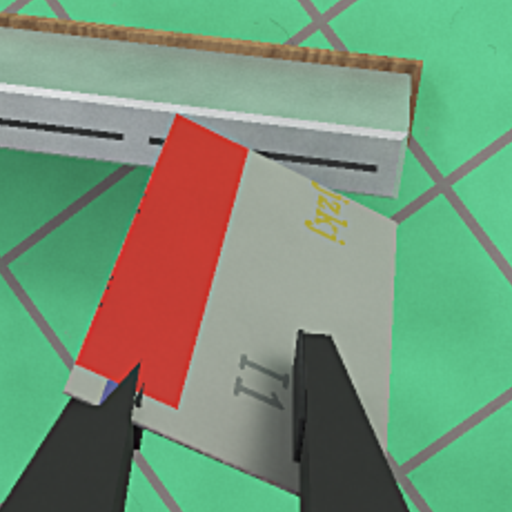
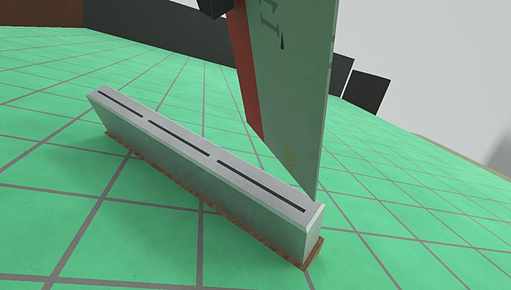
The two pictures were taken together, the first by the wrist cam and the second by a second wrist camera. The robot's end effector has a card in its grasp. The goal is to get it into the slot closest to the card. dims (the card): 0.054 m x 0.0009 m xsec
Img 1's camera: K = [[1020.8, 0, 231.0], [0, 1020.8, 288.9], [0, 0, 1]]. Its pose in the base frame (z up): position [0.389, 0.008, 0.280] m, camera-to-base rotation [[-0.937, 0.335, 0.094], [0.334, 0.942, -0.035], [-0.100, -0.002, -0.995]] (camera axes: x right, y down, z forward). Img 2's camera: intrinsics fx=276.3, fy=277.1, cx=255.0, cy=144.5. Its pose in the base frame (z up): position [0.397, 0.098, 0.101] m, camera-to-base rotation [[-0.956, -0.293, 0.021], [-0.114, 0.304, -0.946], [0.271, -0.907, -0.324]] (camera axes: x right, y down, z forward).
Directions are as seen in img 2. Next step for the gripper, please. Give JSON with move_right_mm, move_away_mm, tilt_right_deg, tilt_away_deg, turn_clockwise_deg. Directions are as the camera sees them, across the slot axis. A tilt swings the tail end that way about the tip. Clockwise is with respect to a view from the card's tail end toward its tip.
{"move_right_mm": -10.2, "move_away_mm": -0.2, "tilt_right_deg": 3, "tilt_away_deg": 4, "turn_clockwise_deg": -23}

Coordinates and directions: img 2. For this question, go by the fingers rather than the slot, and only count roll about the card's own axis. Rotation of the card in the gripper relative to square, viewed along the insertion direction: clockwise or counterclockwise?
Clockwise

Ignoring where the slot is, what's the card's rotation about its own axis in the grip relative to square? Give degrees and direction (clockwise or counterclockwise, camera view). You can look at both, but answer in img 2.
22° clockwise
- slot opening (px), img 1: (261, 154)
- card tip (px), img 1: (288, 169)
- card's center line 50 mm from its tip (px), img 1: (257, 314)
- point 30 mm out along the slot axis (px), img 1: (242, 214)
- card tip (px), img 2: (276, 157)
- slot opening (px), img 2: (257, 183)
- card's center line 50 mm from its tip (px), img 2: (268, 62)
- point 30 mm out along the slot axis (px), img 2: (252, 142)
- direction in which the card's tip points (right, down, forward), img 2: [0.11, 0.63, 0.77]
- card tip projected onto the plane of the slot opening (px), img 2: (277, 182)
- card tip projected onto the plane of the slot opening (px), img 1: (297, 133)
